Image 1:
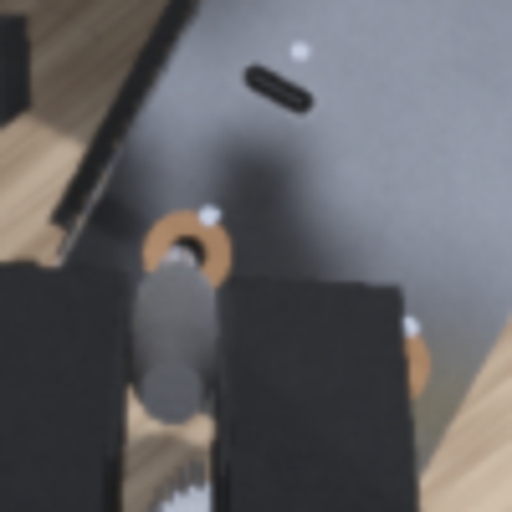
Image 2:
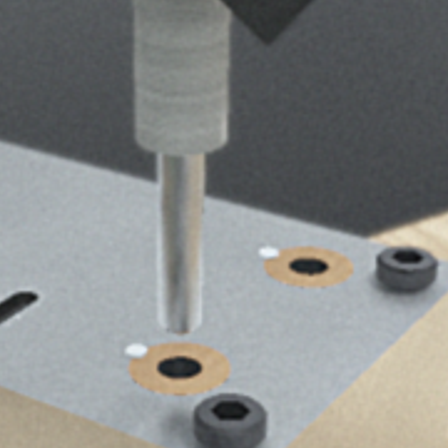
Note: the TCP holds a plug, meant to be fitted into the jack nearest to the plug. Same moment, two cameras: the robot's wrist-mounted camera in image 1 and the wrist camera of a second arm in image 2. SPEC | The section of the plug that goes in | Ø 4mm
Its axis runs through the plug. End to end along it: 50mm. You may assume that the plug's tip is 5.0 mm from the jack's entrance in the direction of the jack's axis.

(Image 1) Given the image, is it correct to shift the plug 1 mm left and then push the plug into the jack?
Not yet. That move goes the wrong way. Move the plug 1 mm right. Then guide it straight in.
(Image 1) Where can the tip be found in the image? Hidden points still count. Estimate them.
(177, 264)
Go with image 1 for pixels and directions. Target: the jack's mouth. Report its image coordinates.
(187, 254)
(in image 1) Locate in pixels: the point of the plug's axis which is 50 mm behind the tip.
(171, 393)
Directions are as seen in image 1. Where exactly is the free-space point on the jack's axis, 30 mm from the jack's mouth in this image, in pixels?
(186, 316)
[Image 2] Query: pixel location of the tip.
(179, 326)
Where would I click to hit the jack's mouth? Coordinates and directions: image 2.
(179, 368)
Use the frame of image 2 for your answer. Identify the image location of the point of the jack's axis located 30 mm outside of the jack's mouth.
(181, 50)
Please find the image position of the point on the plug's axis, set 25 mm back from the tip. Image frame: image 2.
(181, 54)
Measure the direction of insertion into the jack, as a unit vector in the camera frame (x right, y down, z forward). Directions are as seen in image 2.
[0.00, 0.79, 0.61]
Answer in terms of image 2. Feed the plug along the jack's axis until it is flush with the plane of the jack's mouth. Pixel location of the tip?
(179, 373)
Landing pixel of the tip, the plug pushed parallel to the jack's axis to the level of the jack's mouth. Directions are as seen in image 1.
(178, 255)
